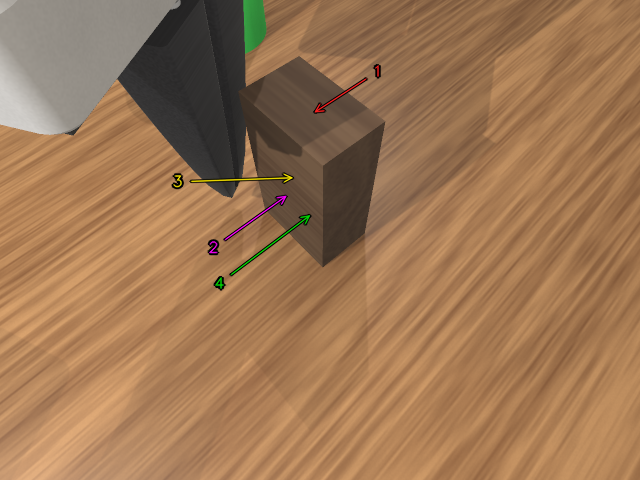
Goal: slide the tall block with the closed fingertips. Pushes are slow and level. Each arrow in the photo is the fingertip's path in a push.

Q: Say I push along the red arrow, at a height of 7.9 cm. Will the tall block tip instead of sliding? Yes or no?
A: Yes
